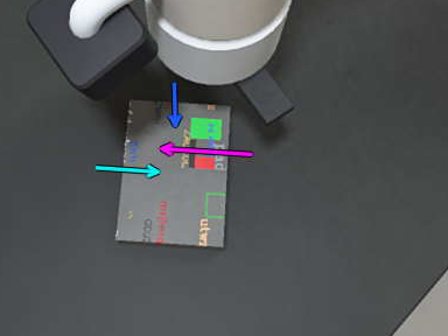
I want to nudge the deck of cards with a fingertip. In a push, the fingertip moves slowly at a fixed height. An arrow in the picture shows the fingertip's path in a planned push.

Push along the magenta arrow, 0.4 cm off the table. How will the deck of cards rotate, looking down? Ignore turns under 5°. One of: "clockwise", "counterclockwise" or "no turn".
counterclockwise
